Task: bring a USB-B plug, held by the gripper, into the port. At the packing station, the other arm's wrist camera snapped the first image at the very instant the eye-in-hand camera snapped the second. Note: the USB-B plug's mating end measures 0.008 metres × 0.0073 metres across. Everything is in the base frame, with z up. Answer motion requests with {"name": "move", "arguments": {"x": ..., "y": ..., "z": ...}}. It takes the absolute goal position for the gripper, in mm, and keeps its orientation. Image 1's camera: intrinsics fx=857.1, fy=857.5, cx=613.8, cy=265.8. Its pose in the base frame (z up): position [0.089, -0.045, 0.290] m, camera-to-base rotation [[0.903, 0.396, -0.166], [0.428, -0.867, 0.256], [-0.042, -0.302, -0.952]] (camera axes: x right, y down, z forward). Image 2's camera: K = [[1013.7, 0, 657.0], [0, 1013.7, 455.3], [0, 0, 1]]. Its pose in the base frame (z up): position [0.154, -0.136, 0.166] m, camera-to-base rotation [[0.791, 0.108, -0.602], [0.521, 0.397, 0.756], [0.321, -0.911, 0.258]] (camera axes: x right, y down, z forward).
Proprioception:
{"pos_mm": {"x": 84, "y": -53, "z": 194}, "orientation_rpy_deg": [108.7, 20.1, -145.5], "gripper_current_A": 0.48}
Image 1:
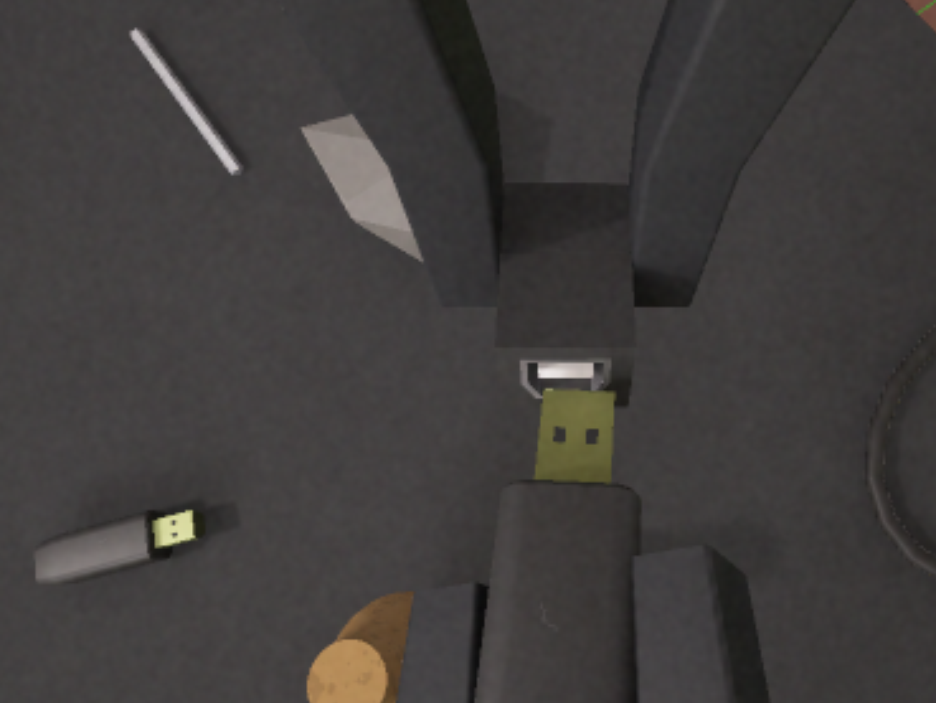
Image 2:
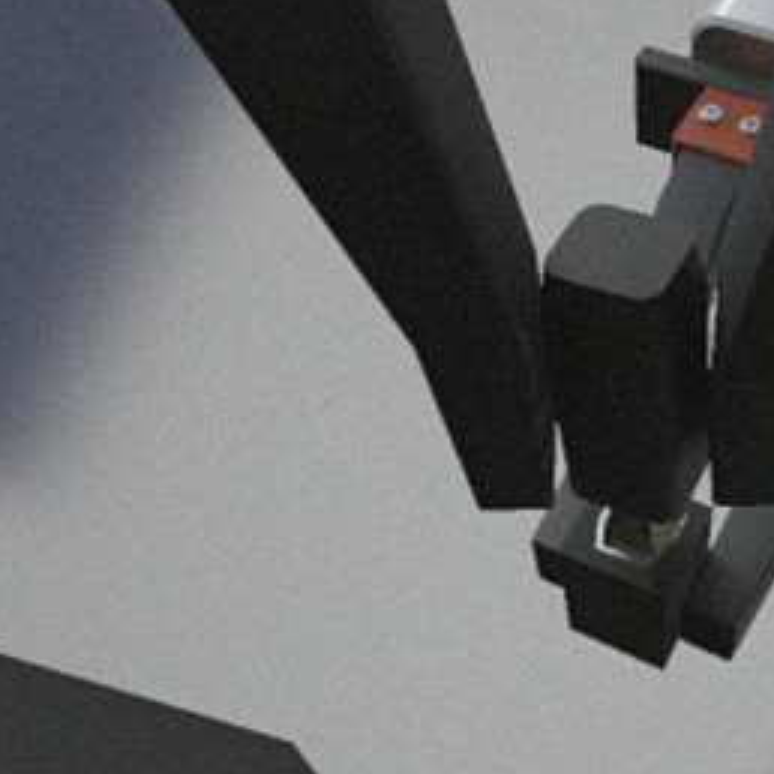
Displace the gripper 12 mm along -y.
{"name": "move", "arguments": {"x": 84, "y": -65, "z": 194}}
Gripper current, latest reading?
0.48 A
